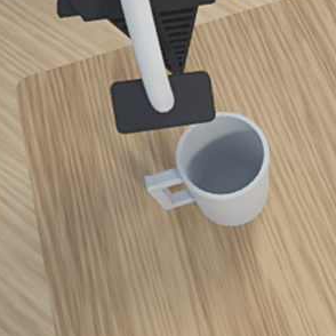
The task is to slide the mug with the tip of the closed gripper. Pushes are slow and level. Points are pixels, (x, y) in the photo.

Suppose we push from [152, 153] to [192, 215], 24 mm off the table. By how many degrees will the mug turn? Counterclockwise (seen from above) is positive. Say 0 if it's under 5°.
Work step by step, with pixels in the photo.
In the photo, it goes mostly down.
The center of mass is at [221, 178]. Projected to the push's height, it's at [223, 184].
The push's line passes left of the center of mass.
Pushing down, left of the center of mass, turns it counterclockwise.
Answer: 46
